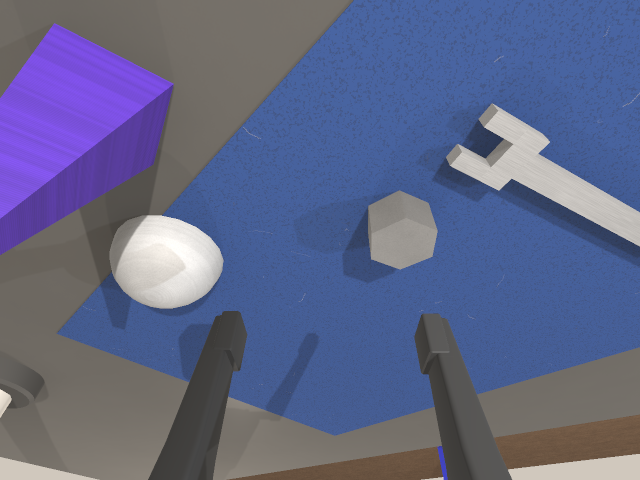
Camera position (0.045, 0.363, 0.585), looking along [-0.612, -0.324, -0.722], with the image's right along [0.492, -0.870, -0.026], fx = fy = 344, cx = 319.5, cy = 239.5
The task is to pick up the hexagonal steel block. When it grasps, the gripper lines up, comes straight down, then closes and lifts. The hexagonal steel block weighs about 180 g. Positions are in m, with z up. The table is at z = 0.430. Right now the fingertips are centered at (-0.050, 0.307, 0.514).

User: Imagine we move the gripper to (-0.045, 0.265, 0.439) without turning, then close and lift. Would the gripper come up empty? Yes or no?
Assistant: No

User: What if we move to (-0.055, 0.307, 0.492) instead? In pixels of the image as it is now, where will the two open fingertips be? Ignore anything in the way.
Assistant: (249, 283) and (399, 284)

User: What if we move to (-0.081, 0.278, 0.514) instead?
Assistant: (279, 373) and (421, 375)

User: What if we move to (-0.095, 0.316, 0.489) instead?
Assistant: (204, 316) and (333, 318)

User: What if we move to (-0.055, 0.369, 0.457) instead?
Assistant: (133, 175) and (277, 175)
